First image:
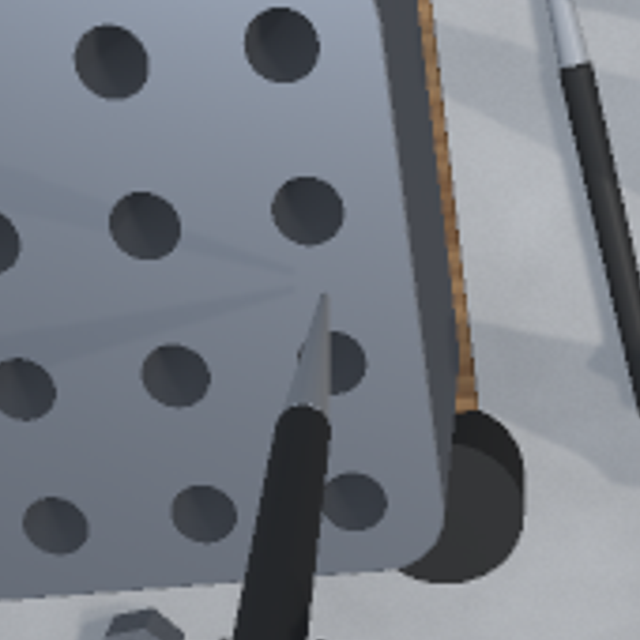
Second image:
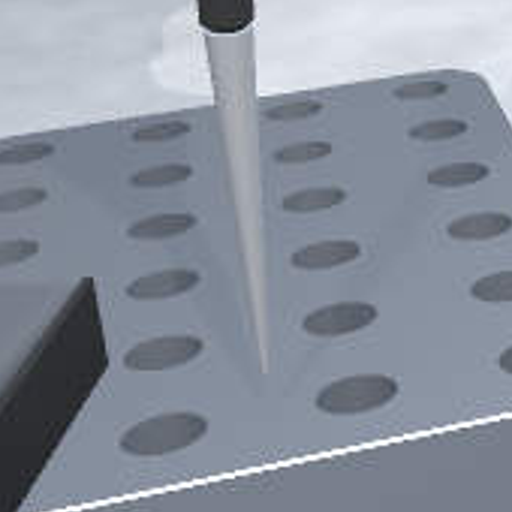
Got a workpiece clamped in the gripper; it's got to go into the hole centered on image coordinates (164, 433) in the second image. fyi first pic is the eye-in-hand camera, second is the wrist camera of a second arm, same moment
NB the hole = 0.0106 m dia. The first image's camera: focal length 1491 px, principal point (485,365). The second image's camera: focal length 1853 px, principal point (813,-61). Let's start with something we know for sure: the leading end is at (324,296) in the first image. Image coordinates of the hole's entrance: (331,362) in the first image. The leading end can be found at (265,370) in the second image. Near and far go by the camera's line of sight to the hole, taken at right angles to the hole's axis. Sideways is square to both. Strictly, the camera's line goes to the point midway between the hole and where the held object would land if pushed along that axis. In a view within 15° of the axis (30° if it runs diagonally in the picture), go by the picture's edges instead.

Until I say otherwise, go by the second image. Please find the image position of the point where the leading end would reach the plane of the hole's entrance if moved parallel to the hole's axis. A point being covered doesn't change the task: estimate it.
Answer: (272,417)
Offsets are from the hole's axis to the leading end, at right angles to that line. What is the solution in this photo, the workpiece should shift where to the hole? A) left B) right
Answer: A
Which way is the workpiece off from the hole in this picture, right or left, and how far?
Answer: Right, 13.3 mm
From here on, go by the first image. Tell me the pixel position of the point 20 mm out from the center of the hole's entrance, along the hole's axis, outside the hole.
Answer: (315,419)
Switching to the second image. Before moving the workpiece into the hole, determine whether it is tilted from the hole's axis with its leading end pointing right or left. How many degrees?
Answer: left, 2°
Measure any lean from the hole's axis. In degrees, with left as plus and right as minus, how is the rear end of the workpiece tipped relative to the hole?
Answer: -2°
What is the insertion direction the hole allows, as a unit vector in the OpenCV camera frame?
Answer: [0.06, 0.97, 0.26]
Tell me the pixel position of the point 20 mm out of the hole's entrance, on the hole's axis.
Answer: (140,290)
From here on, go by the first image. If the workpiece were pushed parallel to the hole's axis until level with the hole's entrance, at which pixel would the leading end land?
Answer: (330,279)
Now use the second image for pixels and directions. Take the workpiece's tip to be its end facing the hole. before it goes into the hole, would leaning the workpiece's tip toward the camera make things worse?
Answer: no
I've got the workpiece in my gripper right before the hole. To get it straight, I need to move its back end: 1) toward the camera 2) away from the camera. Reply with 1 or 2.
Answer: 2
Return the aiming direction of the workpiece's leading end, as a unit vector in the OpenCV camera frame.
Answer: [0.00, 0.95, 0.32]
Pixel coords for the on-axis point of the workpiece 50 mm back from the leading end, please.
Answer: (225,4)
